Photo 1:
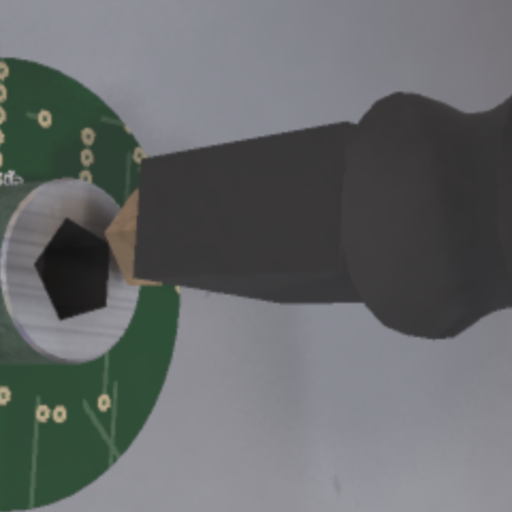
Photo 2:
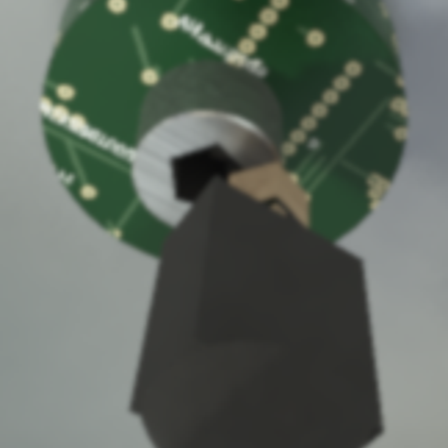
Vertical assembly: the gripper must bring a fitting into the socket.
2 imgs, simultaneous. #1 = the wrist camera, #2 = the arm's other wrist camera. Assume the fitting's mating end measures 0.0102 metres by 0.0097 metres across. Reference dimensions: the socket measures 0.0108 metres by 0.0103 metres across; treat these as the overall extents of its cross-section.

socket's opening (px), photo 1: [75, 270]
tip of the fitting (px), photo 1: [140, 240]
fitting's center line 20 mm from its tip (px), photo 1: [280, 228]
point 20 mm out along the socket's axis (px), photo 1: [215, 262]
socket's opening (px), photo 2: [207, 178]
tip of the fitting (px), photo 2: [265, 194]
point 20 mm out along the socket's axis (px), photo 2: [200, 286]
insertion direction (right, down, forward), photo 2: [0.01, -0.75, 0.66]
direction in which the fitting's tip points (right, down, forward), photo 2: [0.03, -0.74, 0.67]
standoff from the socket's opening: 2.9 mm
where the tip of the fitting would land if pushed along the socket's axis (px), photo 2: [265, 180]
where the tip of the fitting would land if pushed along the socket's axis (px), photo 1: [122, 241]
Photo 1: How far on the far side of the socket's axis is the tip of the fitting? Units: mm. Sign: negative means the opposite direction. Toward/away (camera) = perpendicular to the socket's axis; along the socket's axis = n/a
6.9
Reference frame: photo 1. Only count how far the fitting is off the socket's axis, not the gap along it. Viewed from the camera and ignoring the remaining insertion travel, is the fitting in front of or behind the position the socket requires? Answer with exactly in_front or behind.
behind
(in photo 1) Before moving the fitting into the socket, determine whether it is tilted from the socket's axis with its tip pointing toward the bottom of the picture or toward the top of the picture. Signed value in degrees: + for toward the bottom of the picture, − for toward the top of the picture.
0
